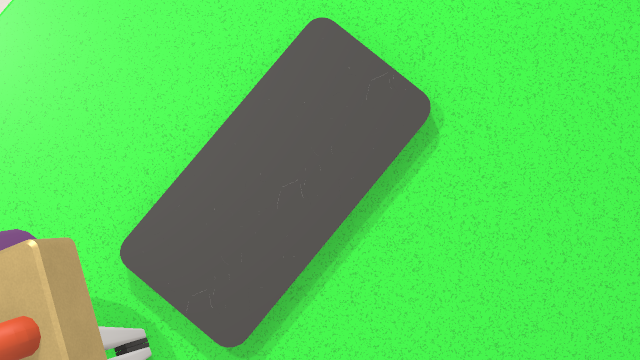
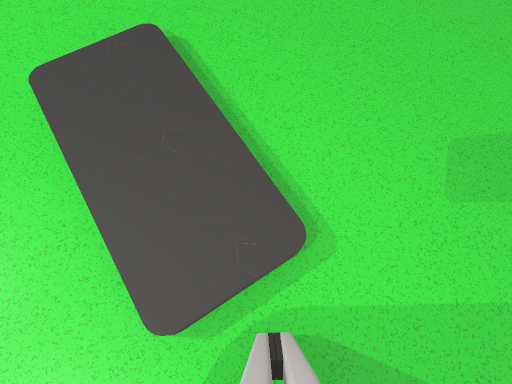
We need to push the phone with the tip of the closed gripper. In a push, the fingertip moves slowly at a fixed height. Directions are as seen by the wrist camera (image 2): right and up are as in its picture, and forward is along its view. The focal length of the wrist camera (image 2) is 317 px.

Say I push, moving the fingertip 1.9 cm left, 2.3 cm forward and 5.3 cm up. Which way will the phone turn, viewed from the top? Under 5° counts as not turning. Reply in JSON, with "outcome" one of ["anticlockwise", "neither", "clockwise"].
{"outcome": "anticlockwise"}

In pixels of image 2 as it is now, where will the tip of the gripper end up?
[231, 208]

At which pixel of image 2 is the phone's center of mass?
[156, 151]

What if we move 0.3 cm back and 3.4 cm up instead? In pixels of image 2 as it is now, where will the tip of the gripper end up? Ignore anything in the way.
[274, 258]

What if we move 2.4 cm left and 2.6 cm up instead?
[215, 277]

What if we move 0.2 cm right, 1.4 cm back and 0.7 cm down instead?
[281, 377]
